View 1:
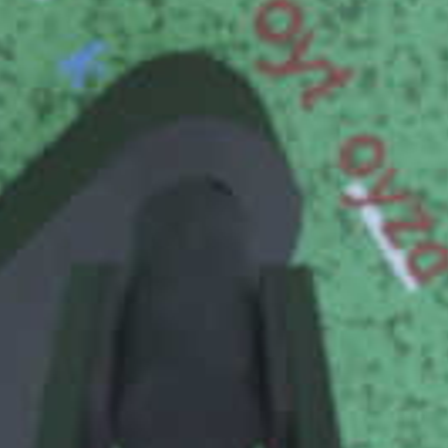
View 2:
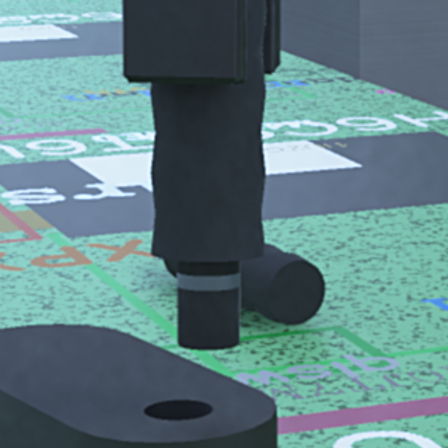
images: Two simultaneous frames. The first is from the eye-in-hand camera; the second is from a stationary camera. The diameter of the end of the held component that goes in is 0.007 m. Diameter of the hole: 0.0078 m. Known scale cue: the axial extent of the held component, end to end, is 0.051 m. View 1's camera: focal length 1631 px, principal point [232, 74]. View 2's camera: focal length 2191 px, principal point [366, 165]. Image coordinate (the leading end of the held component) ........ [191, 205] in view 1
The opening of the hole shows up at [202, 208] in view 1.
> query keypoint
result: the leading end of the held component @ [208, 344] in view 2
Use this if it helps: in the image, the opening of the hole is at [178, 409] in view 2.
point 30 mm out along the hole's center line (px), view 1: [228, 317]
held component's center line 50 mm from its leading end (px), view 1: [188, 425]
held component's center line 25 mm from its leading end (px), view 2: [208, 122]
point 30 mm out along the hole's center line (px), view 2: [173, 145]
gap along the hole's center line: 0.7 cm
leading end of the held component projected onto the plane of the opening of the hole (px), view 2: [209, 406]
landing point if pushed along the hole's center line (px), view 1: [186, 183]
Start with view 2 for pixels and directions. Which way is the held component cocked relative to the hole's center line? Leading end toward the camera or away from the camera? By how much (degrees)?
toward, 5°
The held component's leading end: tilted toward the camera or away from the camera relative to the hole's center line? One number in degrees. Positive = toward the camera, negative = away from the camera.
5
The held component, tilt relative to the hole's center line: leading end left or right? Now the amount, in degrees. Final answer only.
left, 1°
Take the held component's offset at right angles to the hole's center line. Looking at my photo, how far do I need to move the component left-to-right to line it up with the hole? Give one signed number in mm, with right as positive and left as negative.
-3 mm
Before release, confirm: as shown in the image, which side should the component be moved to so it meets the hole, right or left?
Left
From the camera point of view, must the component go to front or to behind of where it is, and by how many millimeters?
To front, 1 mm
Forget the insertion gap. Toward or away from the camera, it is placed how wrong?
Too far away from the camera
